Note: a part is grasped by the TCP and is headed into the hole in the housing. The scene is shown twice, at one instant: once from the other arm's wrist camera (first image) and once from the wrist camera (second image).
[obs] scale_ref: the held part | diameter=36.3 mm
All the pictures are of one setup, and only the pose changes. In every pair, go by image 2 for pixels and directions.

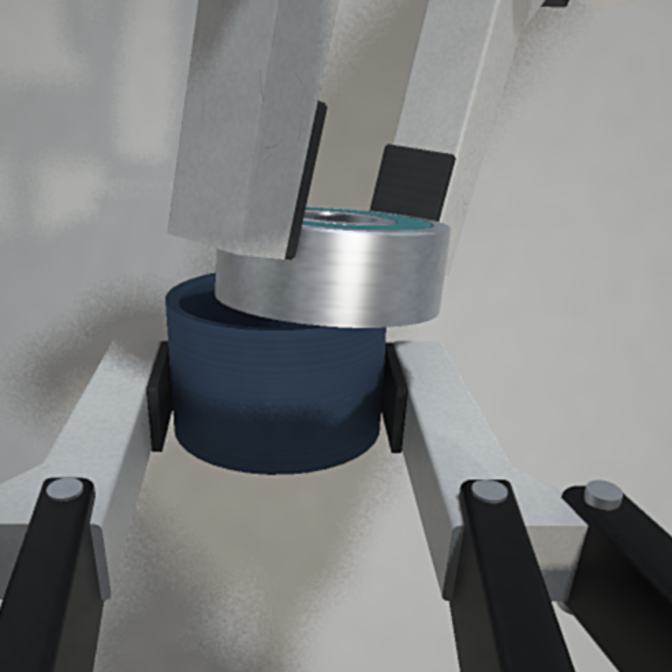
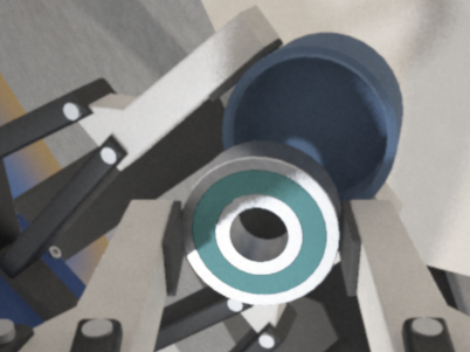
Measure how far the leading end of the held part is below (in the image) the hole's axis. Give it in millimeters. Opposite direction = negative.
+17.8
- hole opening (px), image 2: (307, 139)
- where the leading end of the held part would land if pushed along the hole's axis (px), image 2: (270, 207)
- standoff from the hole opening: 4.4 mm

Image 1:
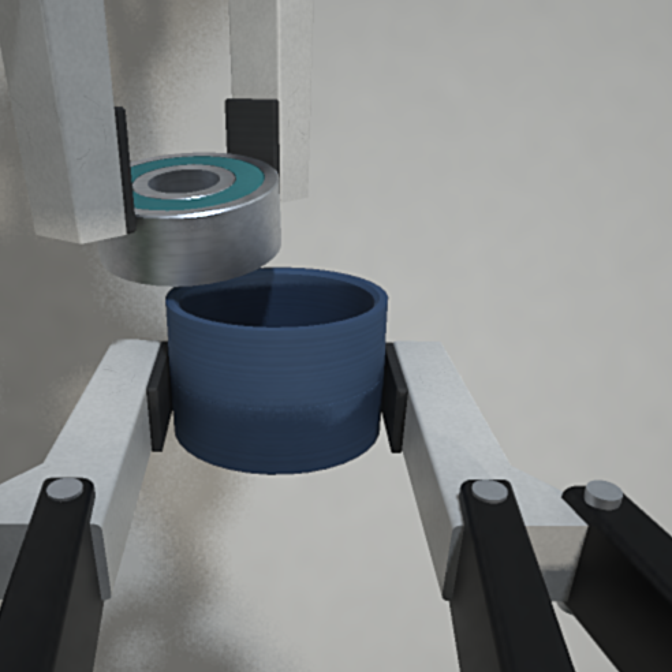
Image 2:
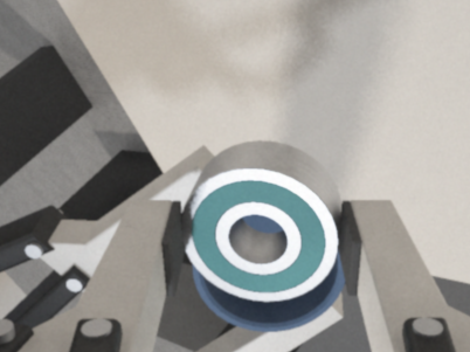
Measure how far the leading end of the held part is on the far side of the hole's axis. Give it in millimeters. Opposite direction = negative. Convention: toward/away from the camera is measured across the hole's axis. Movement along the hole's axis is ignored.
-21.5
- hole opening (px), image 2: (270, 270)
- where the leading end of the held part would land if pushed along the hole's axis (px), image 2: (266, 198)
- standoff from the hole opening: 6.3 mm
